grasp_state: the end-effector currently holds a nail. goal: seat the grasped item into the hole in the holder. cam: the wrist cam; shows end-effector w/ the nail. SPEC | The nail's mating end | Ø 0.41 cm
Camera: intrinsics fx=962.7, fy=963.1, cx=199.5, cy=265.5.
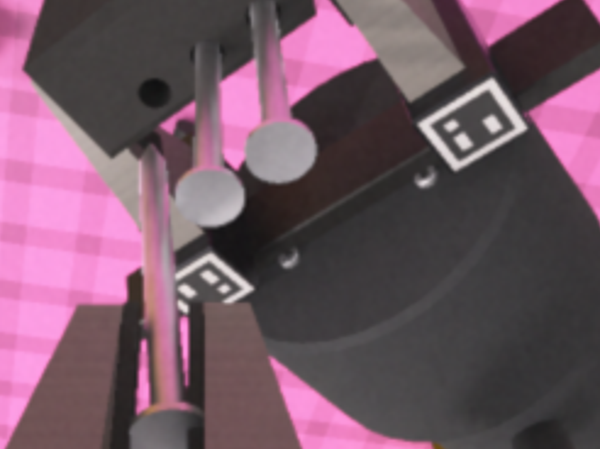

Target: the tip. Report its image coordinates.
[150, 145]
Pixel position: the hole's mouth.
[154, 93]
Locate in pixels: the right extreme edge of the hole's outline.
[171, 94]
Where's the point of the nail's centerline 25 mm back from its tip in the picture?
[156, 236]
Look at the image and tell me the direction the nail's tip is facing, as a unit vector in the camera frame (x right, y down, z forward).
[-0.07, -0.59, 0.81]
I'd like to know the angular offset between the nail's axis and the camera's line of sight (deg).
28.9
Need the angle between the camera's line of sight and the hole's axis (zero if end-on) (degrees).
28.9
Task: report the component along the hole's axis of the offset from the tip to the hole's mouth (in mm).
17.0
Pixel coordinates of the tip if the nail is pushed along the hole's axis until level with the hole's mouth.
[154, 91]
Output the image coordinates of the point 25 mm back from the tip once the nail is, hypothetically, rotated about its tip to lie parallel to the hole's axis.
[143, 244]
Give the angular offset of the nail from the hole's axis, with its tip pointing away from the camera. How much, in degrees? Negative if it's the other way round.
+3.3
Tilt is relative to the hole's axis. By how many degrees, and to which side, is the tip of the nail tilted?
3.9° to the left
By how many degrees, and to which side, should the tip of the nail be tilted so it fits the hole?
3.9° to the right
